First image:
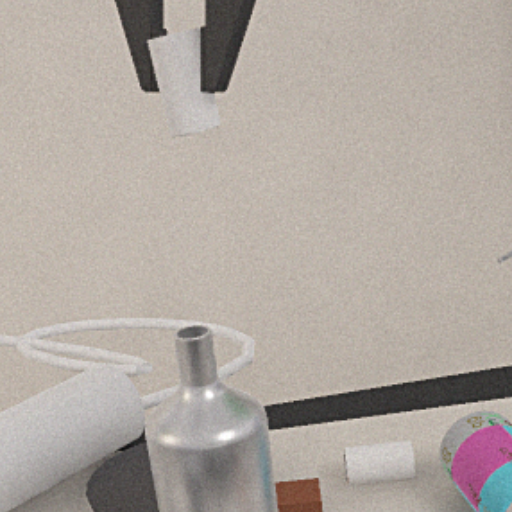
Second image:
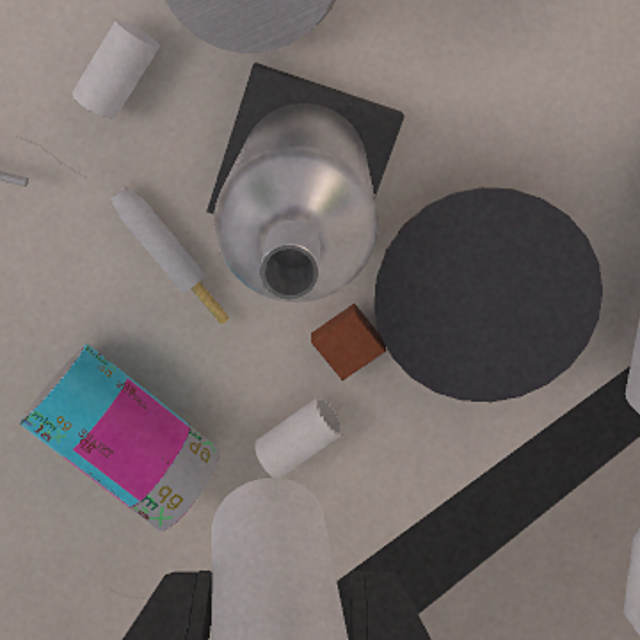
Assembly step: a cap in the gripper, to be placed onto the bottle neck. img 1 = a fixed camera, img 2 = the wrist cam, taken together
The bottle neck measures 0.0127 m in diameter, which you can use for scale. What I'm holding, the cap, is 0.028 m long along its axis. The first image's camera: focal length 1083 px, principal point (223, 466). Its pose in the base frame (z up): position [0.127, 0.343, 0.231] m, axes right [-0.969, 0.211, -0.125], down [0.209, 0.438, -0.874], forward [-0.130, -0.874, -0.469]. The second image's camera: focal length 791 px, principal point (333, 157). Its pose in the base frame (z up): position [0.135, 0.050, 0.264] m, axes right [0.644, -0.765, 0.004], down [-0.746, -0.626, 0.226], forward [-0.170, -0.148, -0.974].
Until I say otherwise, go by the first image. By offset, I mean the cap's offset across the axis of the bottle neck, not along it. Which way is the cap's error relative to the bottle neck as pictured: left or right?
Right
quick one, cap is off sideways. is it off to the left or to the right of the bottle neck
to the right
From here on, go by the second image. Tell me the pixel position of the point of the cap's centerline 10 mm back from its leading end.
(273, 578)
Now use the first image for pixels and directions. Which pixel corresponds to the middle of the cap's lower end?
(195, 130)
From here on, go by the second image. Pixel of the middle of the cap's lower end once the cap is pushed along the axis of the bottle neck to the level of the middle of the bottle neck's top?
(289, 336)
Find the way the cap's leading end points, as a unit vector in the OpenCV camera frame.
[-0.15, -0.25, 0.96]
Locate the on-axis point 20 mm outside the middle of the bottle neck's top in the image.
(284, 311)
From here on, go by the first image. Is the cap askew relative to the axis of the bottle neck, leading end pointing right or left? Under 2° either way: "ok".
Right
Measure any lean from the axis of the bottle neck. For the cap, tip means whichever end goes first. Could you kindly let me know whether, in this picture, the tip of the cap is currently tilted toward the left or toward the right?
The tip is tilted toward the right.
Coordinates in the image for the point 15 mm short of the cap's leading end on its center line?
(184, 79)
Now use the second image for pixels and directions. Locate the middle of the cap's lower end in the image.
(268, 524)
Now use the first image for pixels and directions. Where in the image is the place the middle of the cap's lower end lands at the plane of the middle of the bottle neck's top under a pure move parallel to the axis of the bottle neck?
(220, 316)
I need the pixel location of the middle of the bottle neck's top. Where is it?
(192, 332)
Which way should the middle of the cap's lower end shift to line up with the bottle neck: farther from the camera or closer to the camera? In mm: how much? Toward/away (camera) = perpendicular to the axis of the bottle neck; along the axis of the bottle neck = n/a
10.9 mm closer
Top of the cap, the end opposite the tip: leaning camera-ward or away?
Away
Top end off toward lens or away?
away
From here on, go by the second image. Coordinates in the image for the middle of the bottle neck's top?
(289, 272)
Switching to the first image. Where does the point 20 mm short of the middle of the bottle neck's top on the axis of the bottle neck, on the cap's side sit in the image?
(183, 272)
